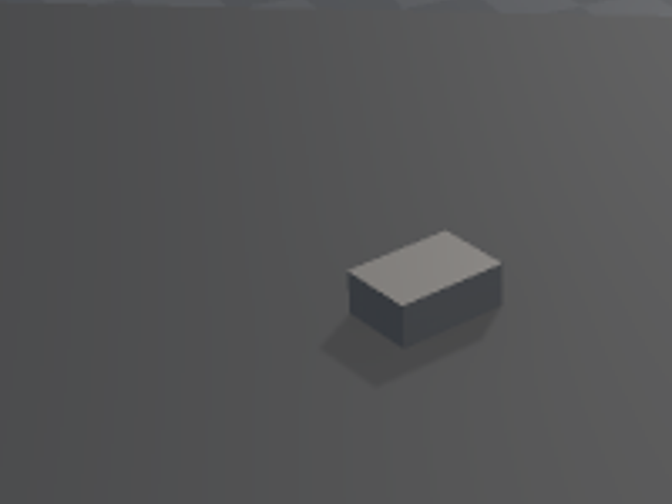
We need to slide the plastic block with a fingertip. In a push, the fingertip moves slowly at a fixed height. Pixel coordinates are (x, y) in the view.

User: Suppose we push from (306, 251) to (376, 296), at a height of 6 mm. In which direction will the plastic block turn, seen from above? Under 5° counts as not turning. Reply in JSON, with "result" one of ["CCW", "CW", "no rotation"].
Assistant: {"result": "CCW"}
